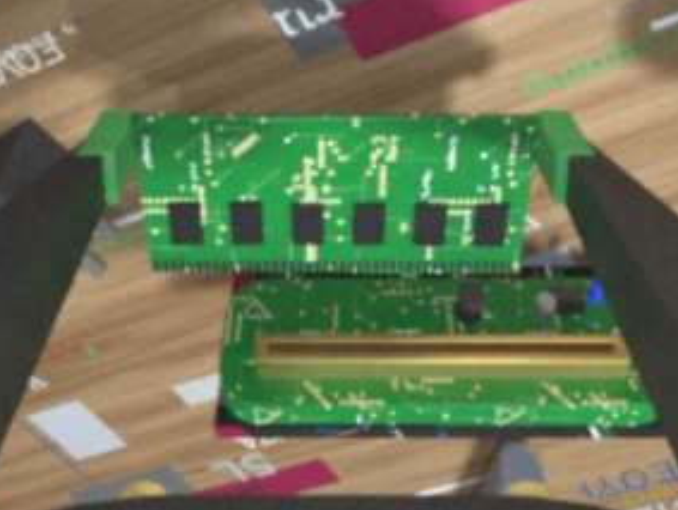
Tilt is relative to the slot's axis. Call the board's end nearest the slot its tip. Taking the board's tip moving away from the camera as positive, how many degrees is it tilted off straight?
-3°

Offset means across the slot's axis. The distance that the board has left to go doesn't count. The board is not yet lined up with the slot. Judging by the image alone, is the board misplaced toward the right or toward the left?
Toward the left

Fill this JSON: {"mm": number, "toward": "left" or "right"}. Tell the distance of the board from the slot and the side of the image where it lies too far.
{"mm": 27.1, "toward": "left"}
